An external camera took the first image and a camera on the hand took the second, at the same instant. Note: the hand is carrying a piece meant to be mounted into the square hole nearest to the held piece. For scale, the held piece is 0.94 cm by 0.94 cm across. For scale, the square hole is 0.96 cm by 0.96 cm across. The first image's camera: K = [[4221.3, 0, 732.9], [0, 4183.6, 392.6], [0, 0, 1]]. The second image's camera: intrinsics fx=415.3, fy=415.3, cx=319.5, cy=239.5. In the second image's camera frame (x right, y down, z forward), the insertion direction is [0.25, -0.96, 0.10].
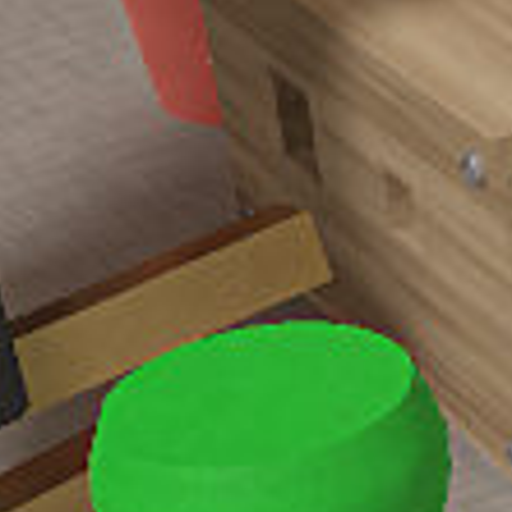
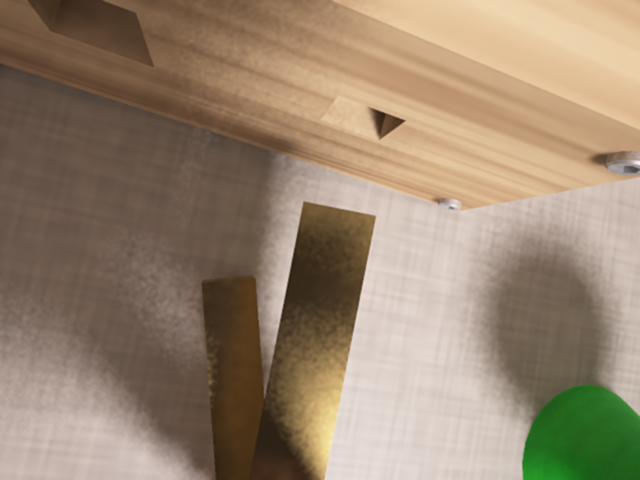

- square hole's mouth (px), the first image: (401, 209)
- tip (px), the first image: (305, 240)
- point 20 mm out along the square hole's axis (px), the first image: (255, 255)
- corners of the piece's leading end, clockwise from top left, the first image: (279, 202), (308, 210), (332, 278), (303, 269)
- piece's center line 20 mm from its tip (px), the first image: (164, 302)
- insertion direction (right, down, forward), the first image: [0.88, -0.30, 0.37]
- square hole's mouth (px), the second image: (360, 120)
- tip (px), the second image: (337, 210)
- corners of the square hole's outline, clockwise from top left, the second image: (338, 95), (406, 120), (378, 140), (320, 119)
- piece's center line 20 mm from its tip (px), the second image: (309, 354)
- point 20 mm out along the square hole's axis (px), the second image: (325, 258)
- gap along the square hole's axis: 13.2 mm
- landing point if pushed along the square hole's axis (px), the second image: (360, 120)
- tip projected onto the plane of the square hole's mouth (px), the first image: (401, 210)

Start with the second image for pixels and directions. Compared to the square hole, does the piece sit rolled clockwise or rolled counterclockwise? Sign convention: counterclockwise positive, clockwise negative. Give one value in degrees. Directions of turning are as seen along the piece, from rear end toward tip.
11

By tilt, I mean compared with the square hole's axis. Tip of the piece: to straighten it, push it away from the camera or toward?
Away

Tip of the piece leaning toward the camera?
Yes

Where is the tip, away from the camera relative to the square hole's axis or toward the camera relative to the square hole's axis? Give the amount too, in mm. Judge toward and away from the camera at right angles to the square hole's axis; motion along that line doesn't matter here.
0.1 mm away

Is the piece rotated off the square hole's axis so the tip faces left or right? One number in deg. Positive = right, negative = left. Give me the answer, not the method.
-3

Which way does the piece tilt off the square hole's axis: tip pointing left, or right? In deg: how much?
3 degrees left
